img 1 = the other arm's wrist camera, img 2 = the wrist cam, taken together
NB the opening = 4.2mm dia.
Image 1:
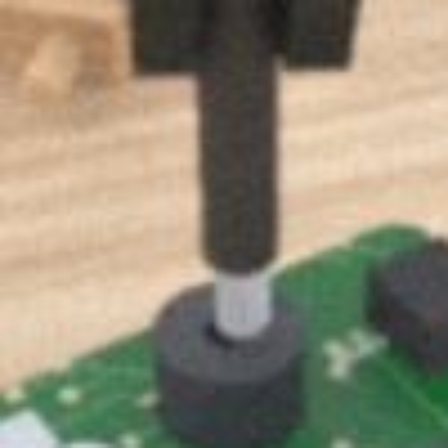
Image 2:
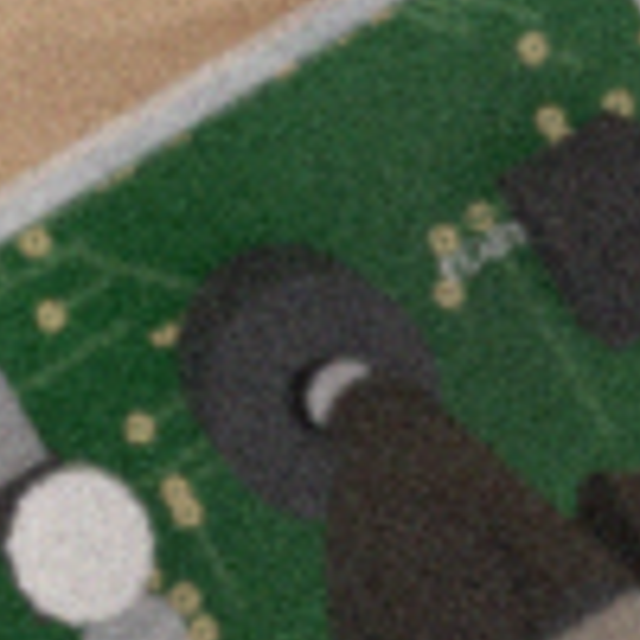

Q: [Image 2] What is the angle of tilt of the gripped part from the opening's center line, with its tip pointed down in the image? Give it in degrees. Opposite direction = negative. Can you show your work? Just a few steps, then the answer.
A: Tip at (346, 399)
30 mm back along its center line: (525, 578)
If it were straight, that would be at (525, 578)
The difference has a component of 0.0 px down in the image
At about 24.86 px/mm, that's 0.0 / 24.86 = 0.0 mm
Its tail end leans asin(0.0 / 30) = 0° that way
Answer: 0

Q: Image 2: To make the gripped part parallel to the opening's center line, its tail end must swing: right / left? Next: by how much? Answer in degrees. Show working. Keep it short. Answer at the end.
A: Tip at (346, 399)
30 mm back along its center line: (525, 578)
If it were straight, that would be at (525, 578)
The difference has a component of 0.0 px left
At about 23.11 px/mm, that's 0.0 / 23.11 = 0.0 mm
Its tail end leans asin(0.0 / 30) = 0° that way
Answer: 0°
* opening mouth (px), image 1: (229, 329)
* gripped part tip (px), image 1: (241, 322)
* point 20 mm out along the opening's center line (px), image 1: (225, 132)
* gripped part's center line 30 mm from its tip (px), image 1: (237, 12)
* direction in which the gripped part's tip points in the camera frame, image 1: [-0.02, 0.71, 0.70]
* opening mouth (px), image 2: (324, 397)
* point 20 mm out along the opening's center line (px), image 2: (431, 507)
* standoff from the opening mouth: 0.7 mm
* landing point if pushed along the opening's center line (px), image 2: (343, 396)
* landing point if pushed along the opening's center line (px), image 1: (241, 328)

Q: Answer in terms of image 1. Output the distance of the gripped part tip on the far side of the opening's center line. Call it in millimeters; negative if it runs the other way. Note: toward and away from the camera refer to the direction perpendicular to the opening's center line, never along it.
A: 0.1
